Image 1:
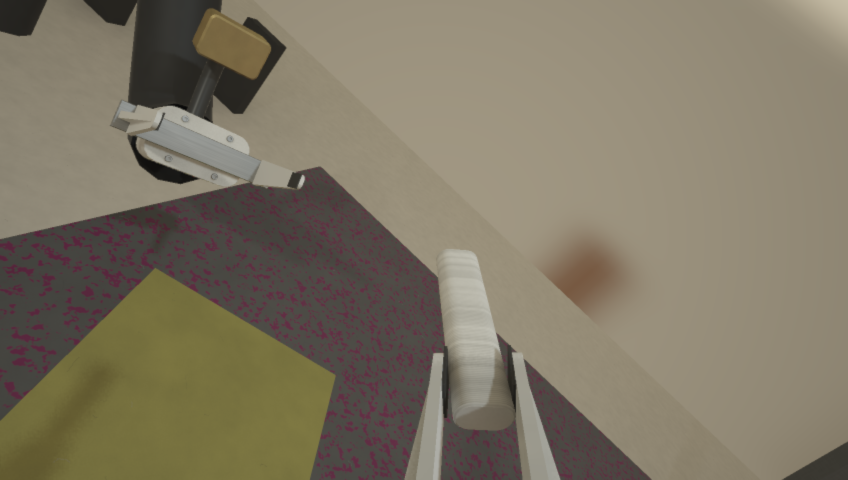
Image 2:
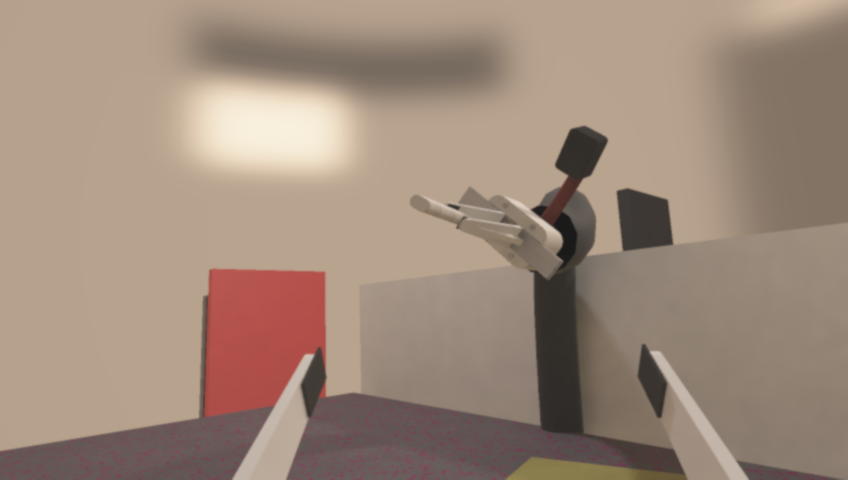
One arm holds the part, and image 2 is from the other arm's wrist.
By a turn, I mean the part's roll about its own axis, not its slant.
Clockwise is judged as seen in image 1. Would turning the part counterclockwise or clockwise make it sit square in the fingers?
Counterclockwise

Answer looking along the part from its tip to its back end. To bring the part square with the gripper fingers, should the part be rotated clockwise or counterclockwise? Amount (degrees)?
11 degrees clockwise

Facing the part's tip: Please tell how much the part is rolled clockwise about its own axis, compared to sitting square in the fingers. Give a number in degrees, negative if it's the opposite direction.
-11
